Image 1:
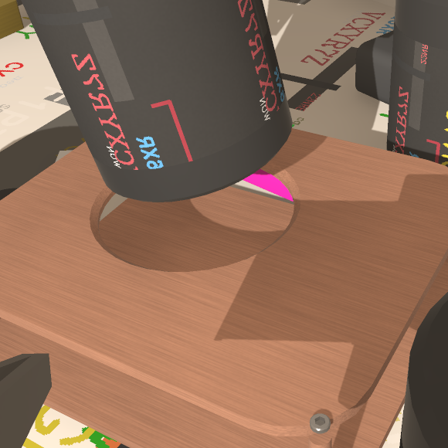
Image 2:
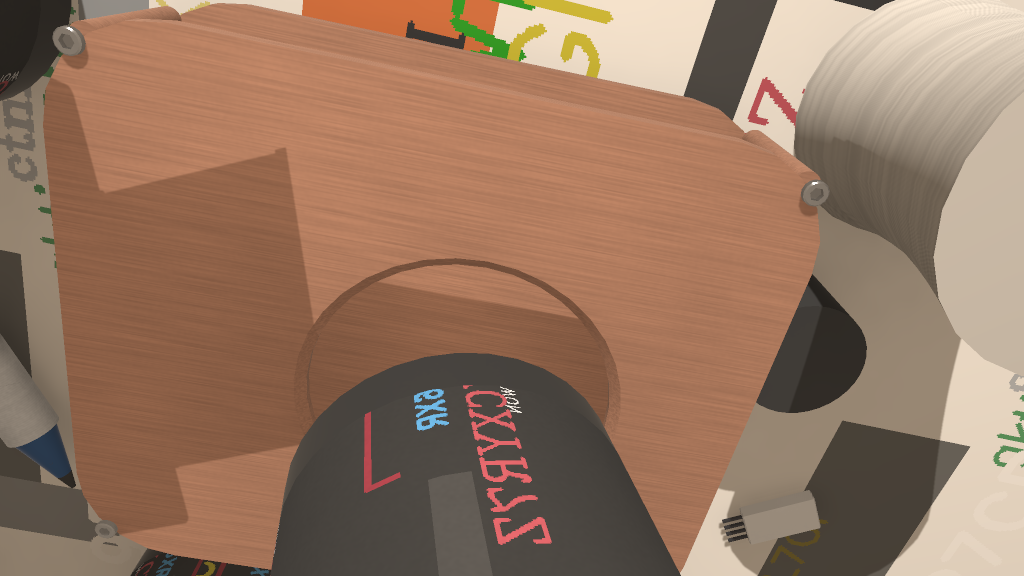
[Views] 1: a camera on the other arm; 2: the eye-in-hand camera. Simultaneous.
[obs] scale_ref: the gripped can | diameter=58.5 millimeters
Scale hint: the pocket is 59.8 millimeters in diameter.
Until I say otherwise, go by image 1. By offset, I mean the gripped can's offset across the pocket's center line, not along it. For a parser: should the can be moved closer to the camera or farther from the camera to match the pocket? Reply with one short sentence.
It should be moved closer to the camera.
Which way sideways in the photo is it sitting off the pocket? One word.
right
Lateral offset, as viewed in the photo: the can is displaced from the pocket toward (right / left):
Right
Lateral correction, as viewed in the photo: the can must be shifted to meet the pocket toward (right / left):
Left
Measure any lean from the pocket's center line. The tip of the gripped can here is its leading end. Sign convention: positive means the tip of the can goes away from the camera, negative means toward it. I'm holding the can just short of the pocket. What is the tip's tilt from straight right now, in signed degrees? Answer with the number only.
-3
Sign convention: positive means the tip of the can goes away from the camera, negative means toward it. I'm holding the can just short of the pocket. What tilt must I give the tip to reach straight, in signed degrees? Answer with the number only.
3
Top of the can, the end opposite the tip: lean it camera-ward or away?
Camera-ward
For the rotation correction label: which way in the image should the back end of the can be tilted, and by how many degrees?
Right, 10°
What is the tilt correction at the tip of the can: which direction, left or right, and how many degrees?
Left, 10°
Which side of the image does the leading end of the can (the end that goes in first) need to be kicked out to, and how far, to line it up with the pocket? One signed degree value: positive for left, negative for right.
10°
